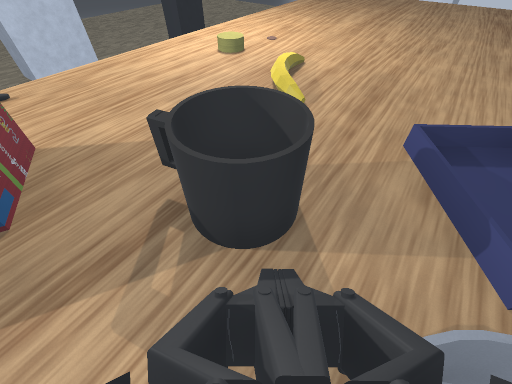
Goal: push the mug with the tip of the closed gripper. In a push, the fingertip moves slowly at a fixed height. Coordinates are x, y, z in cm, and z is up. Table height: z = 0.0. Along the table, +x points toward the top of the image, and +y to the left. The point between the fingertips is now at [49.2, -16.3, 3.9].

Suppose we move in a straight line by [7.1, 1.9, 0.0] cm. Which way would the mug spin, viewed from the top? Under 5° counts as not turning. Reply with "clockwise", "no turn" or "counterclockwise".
no turn

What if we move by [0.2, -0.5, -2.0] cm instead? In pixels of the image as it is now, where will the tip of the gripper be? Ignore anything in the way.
[283, 304]

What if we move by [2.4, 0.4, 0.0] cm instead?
[267, 246]

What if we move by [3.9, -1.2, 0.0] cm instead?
[294, 223]

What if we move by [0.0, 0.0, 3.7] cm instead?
[284, 249]
